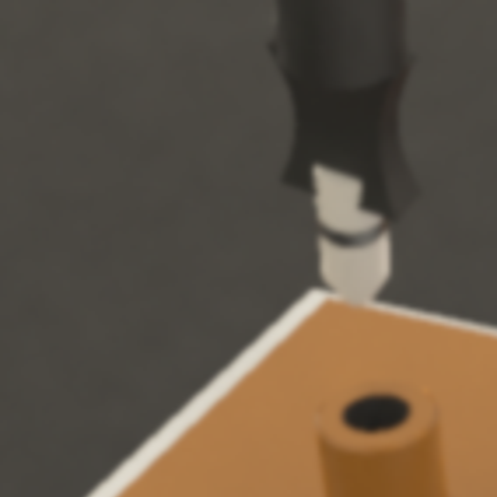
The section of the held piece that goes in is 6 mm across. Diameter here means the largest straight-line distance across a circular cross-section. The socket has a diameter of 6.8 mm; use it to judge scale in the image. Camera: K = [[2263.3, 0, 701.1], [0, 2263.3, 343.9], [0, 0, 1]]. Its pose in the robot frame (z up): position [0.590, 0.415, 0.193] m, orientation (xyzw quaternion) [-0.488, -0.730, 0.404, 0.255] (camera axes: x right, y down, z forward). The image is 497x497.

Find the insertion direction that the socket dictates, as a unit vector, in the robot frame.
[0.00, 0.00, -1.00]

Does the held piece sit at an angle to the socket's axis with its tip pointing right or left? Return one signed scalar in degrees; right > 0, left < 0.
-2

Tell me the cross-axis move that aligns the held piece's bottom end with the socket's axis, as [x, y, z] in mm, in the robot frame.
[-1.3, -0.4, 0.0]

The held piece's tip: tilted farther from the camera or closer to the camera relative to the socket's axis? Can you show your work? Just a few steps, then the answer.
If it were straight, the held piece would be seen about 59° from end-on
It's seen about 46° from end-on
Its tail end leans 59 - 46 = 13° closer to the camera, so its tip points farther from the camera
Answer: farther

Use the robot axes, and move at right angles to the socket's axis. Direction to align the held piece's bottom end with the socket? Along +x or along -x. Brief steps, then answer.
Move right ≈ 0.4 mm, along [-0.56, 0.83, 0.00]
Move farther from the camera ≈ 1.3 mm, along [-0.83, -0.56, 0.00]
x: 0.4 × -0.56 + 1.3 × -0.83 = -1.3 mm
Answer: -x

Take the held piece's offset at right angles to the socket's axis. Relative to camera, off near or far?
Near

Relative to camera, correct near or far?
Far

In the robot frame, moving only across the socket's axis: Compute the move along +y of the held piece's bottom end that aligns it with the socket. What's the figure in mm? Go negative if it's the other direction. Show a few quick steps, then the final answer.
Move right ≈ 0.4 mm, along [-0.56, 0.83, 0.00]
Move farther from the camera ≈ 1.3 mm, along [-0.83, -0.56, 0.00]
y: 0.4 × 0.83 + 1.3 × -0.56 = -0.4 mm
Answer: -0.4

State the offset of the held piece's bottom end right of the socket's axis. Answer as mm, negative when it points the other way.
-0.4

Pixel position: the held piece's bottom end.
(357, 295)

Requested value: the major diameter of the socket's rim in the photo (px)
71

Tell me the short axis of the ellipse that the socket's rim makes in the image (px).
39

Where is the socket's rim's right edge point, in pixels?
(411, 408)

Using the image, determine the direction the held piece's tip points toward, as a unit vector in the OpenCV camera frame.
[-0.06, 0.70, 0.71]

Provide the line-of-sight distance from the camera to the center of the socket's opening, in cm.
22.1 cm

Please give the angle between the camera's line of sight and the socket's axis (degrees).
56

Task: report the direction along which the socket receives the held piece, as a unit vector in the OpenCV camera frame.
[0.02, 0.84, 0.54]

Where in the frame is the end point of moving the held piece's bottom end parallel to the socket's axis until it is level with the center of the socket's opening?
(373, 421)
